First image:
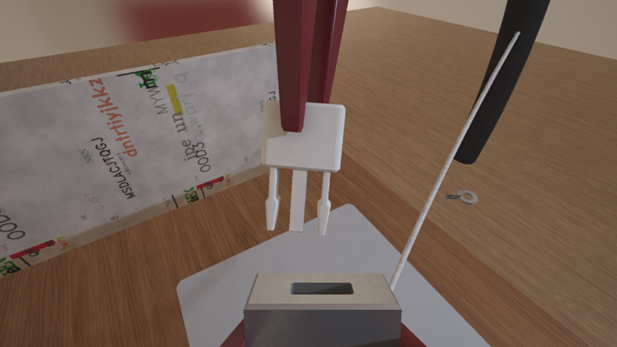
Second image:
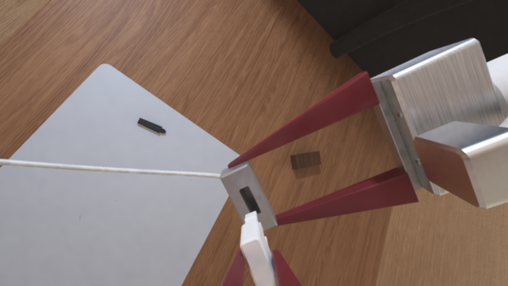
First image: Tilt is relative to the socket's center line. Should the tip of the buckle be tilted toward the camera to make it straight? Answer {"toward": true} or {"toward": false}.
{"toward": true}

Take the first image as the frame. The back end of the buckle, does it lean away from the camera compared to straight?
No

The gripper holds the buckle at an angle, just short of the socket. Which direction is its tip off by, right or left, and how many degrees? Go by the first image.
Left, 4 degrees

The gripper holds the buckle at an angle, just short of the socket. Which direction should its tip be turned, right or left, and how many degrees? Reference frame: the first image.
Right, 4 degrees

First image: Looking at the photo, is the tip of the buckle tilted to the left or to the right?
To the left.

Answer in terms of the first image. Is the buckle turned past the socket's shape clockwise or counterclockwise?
clockwise

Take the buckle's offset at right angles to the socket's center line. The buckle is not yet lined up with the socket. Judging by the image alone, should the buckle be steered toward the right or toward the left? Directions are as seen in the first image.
Toward the right

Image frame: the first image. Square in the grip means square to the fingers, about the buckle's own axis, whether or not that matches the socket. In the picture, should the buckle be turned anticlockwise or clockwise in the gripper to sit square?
clockwise

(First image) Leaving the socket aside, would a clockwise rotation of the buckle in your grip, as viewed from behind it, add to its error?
No

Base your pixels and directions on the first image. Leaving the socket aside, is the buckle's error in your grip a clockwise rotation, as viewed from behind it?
No
